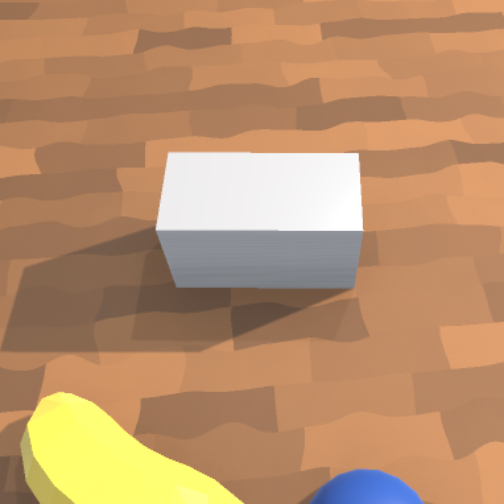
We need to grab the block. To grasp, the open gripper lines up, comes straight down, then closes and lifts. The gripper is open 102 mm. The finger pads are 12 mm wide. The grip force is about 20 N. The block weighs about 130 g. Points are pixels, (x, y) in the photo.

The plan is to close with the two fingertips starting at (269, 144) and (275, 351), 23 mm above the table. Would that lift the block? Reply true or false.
true
